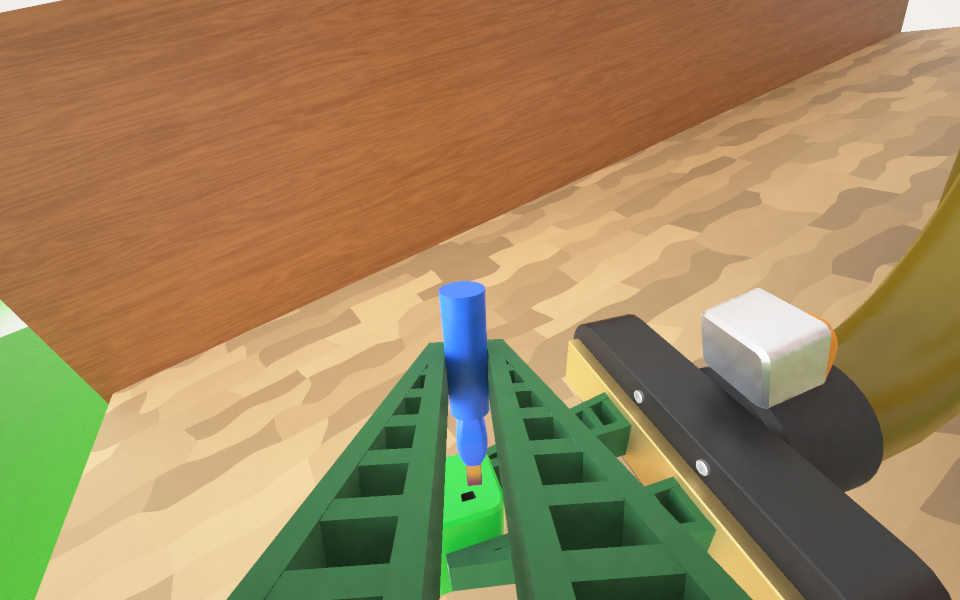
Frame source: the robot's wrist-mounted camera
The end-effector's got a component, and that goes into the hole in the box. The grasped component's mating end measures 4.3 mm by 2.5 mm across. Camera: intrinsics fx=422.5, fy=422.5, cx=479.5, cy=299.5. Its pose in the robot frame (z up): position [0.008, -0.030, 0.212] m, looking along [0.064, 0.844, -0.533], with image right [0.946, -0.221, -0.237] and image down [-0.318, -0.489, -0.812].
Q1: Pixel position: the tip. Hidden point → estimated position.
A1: (474, 481)
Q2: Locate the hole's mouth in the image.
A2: (468, 496)
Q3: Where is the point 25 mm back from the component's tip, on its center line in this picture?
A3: (470, 419)
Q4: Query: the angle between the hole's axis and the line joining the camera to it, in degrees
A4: 35
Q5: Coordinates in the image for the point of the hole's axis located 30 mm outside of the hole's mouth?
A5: (464, 424)
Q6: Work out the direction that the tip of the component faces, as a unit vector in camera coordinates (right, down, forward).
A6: [0.04, 0.86, 0.50]
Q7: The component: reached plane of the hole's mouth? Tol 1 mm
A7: No
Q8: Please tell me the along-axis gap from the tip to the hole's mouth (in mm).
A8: 7.6
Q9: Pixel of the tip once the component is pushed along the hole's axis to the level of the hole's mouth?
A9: (475, 498)
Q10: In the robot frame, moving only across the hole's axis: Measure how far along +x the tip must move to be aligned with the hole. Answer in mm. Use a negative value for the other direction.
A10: -1.9
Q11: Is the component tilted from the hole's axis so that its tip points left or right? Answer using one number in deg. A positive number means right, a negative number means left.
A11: 1
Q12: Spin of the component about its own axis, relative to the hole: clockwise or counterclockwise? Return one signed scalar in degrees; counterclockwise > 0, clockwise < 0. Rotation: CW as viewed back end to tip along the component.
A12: -12
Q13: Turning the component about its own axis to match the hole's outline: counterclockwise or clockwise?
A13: Counterclockwise
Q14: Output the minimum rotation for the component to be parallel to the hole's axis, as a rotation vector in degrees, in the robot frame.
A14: [0, 1, 0]
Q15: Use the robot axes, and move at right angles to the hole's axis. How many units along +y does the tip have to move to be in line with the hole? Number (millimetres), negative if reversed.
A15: 1.2
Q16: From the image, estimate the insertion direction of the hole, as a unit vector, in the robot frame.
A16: [-0.22, 0.00, -0.98]
